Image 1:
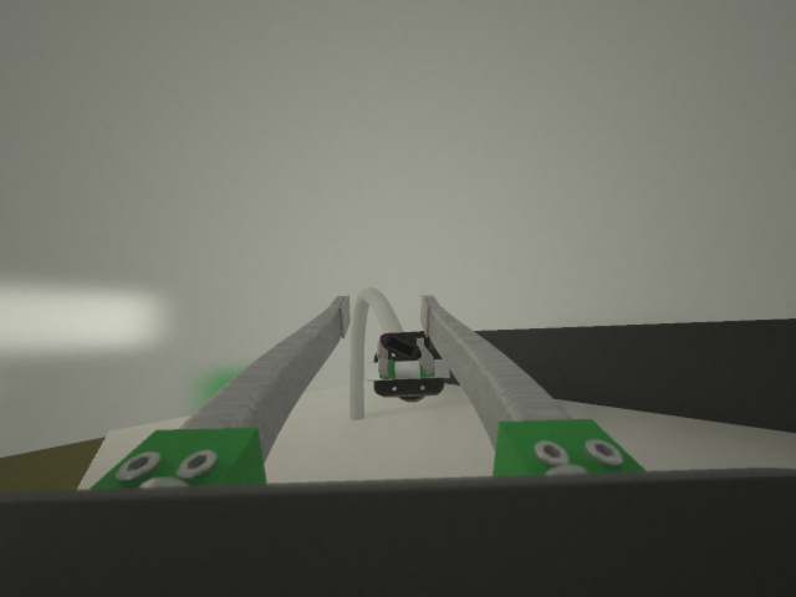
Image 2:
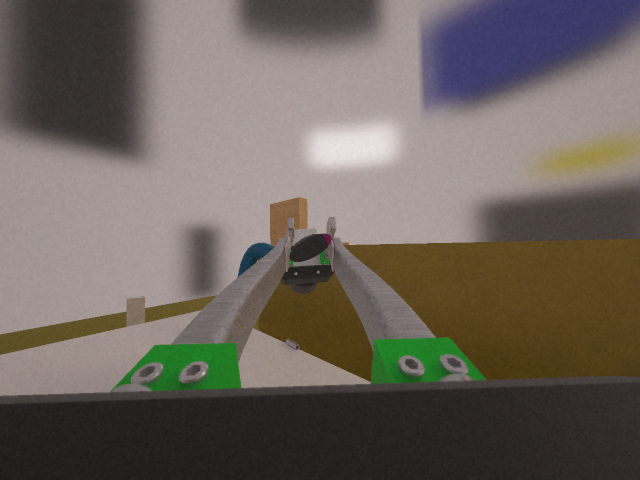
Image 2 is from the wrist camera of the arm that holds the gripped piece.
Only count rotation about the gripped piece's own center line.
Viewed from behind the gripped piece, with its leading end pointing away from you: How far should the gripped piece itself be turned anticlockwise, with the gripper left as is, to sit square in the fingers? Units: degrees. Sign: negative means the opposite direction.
-28
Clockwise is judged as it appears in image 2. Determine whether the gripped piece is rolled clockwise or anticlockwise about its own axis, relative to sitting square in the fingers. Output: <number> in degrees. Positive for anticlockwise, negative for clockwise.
28
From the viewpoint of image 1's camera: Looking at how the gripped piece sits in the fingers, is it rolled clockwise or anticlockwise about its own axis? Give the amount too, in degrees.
28 degrees clockwise
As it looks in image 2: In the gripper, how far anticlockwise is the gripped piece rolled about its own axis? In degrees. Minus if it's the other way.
28
